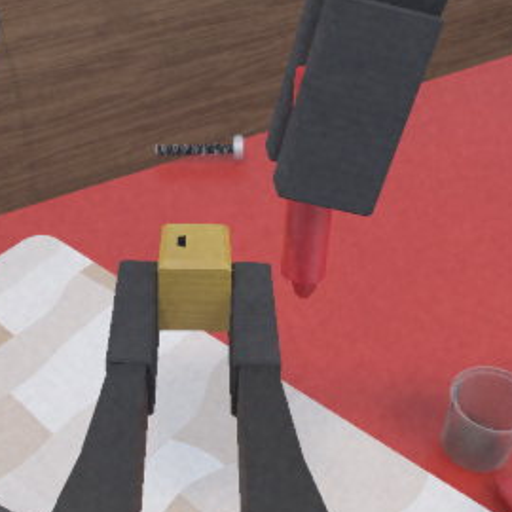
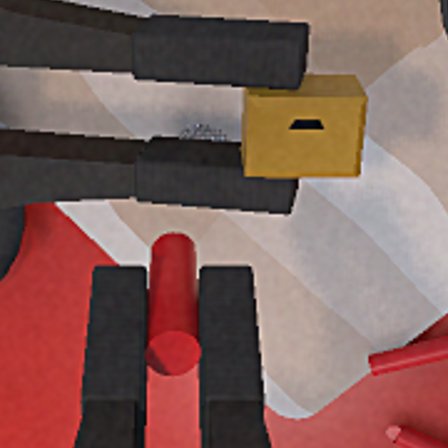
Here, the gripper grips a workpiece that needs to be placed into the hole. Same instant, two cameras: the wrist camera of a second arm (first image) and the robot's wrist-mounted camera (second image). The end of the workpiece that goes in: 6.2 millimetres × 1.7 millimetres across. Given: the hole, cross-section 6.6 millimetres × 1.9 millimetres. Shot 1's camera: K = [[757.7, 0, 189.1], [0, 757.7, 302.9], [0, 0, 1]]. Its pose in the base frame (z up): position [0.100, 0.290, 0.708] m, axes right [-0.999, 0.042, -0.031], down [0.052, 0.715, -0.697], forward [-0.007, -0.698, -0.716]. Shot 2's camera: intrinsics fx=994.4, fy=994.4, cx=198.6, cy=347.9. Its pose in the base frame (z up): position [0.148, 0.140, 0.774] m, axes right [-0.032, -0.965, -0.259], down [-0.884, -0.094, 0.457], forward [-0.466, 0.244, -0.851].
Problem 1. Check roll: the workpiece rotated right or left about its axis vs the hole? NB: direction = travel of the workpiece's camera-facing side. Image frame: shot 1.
Right
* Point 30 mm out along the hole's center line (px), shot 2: (330,187)
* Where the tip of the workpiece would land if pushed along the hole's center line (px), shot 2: (173,241)
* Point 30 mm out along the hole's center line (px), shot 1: (182,99)
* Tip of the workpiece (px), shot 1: (300,295)
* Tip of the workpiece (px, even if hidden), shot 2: (173,241)
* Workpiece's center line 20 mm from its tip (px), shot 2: (173,290)
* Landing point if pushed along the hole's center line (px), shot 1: (300,296)
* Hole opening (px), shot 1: (181,241)
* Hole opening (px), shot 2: (307,124)
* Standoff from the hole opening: 0.0001 m

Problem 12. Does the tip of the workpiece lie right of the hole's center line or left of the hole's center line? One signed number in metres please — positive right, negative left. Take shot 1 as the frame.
0.0240

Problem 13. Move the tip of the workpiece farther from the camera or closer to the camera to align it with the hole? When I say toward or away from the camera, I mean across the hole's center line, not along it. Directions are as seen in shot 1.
Farther

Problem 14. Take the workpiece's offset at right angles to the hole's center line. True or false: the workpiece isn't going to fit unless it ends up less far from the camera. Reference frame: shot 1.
False
